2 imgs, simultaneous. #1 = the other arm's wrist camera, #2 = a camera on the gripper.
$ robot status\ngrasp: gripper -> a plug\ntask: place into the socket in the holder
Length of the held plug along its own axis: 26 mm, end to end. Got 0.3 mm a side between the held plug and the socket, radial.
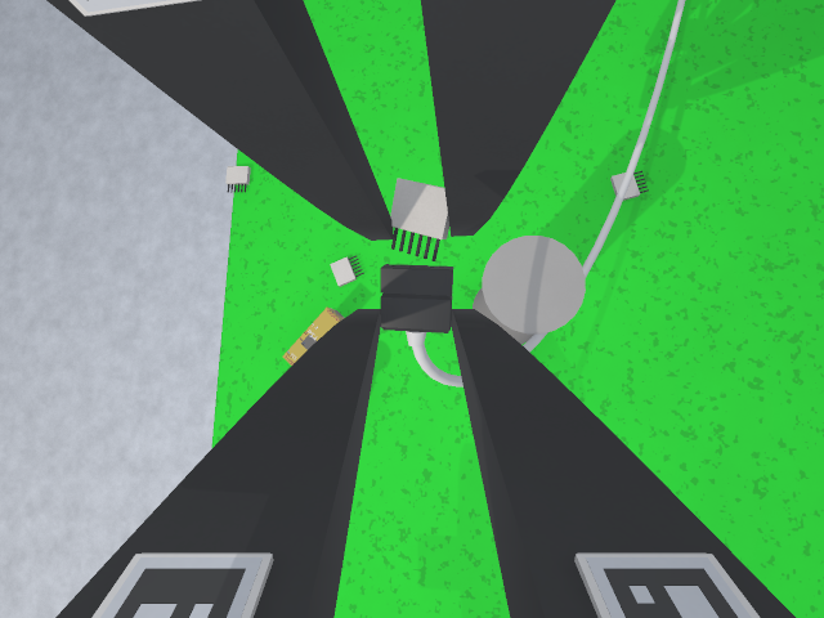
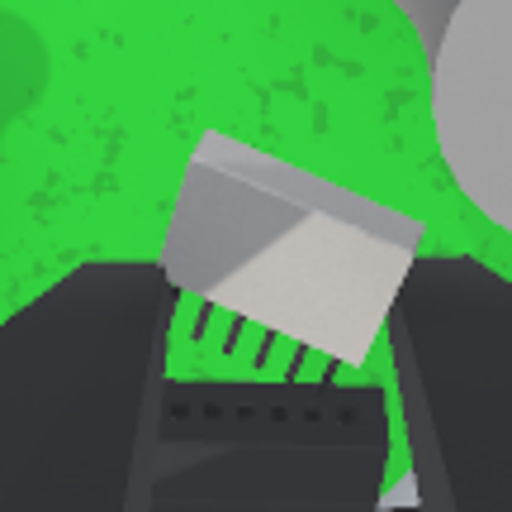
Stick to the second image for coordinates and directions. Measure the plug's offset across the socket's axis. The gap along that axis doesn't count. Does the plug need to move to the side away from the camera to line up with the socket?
No

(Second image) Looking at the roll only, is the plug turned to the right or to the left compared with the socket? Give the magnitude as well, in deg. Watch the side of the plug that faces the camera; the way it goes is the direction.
left, 20°

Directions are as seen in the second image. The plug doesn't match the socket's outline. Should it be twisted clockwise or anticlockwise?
anticlockwise

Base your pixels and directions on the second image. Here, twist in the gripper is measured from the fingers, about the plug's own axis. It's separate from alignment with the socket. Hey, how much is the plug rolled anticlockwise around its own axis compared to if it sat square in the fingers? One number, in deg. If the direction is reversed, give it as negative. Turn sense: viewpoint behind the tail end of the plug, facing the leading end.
-20

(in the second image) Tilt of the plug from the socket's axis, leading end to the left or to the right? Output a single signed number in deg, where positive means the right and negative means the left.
-11

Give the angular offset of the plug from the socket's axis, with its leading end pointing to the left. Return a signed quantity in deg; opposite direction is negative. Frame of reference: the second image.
11
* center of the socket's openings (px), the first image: x=417, y=266
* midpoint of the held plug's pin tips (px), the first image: x=412, y=255
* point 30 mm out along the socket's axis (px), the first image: x=419, y=180
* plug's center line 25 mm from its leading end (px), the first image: x=426, y=186
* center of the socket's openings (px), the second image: x=263, y=412
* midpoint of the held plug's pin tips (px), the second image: x=242, y=357
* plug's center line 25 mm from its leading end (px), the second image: x=307, y=195
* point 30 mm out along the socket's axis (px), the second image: x=284, y=204
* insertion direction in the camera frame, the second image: [-0.06, 0.69, 0.72]
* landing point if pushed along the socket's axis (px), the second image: x=240, y=380
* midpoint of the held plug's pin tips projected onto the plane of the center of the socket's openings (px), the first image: x=412, y=264

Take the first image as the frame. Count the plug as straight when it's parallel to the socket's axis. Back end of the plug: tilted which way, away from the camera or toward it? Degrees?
Toward the camera, 4°

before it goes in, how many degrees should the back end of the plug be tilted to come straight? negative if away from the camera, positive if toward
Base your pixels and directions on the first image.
-4°
